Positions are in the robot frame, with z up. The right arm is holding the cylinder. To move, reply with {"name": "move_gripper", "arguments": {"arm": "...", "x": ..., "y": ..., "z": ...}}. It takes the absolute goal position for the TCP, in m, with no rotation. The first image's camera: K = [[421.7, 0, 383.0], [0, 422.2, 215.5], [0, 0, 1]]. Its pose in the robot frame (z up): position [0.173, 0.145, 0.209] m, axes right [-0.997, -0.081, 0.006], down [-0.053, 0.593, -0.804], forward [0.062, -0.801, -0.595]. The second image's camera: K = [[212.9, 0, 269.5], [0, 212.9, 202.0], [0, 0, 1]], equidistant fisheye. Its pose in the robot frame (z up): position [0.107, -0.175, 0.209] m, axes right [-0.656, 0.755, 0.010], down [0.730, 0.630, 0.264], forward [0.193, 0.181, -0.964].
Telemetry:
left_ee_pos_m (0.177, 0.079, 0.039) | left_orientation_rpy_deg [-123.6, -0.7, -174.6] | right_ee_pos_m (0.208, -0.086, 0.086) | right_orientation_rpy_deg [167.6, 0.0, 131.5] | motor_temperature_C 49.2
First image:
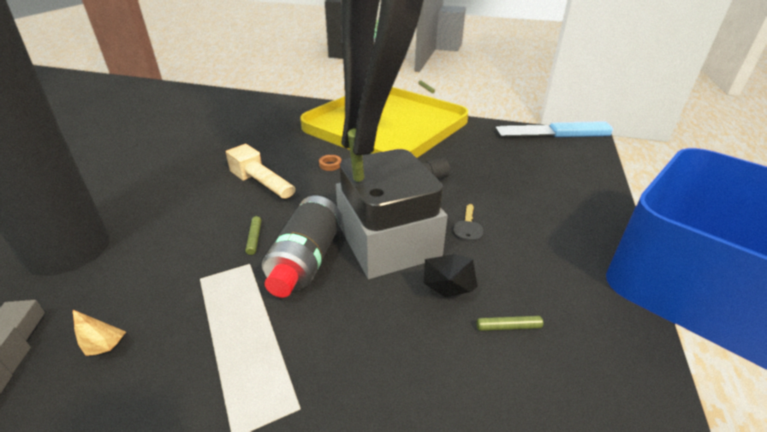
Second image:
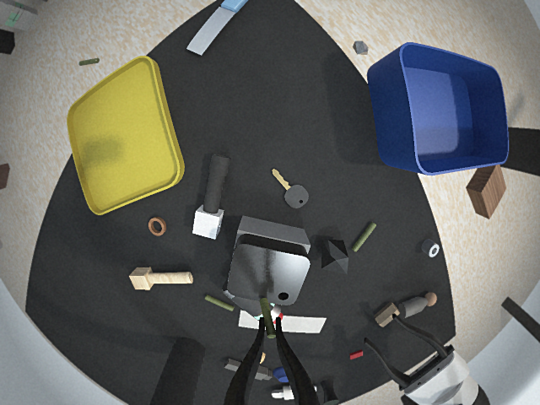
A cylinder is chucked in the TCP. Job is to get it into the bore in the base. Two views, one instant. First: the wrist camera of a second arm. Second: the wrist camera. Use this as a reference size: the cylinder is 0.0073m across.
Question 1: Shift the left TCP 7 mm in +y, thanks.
{"name": "move_gripper", "arguments": {"arm": "left", "x": 0.177, "y": 0.086, "z": 0.039}}
